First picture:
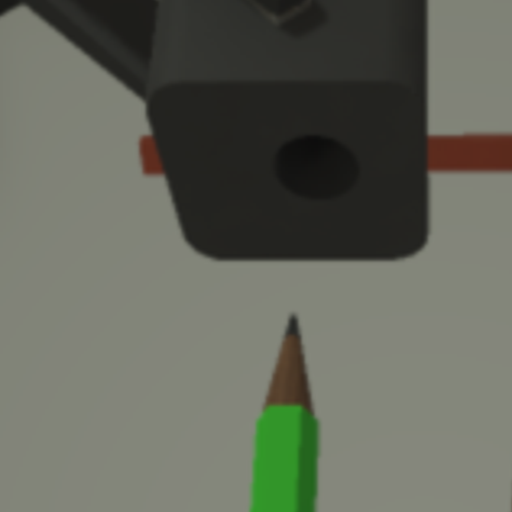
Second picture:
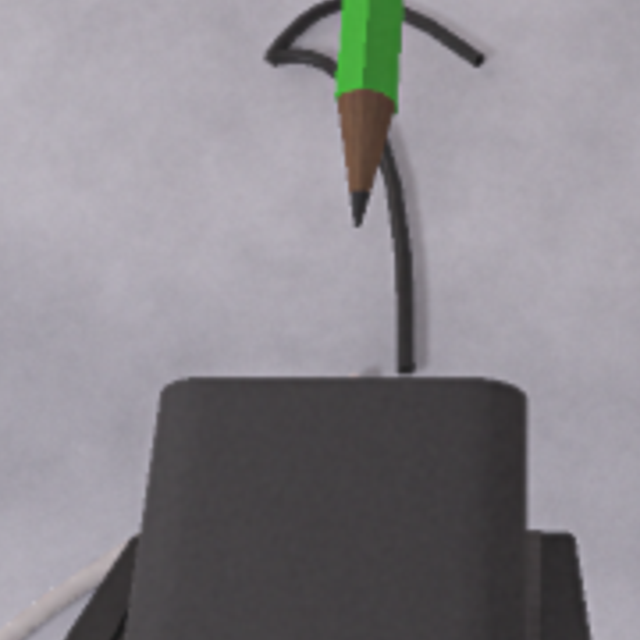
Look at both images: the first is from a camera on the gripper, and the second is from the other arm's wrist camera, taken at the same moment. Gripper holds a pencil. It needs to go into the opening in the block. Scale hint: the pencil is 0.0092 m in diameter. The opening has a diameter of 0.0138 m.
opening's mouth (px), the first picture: (316, 168)
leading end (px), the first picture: (293, 315)
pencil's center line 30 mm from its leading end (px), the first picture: (284, 491)
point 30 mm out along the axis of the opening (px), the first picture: (309, 322)
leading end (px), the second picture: (357, 226)
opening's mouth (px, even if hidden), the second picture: (345, 446)
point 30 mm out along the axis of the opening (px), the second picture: (361, 225)
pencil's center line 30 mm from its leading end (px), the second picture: (371, 36)
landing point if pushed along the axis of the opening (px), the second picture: (341, 440)
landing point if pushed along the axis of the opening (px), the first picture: (301, 168)
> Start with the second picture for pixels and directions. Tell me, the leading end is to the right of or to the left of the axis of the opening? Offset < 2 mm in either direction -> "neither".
neither
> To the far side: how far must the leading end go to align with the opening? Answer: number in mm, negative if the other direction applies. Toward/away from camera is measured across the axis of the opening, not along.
2.3
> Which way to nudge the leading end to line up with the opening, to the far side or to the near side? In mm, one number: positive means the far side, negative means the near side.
2.3
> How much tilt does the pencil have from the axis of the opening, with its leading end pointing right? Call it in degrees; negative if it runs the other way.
0
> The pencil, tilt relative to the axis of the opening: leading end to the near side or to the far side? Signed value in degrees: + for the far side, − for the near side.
0
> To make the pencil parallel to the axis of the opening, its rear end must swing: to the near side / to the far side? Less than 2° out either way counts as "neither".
neither
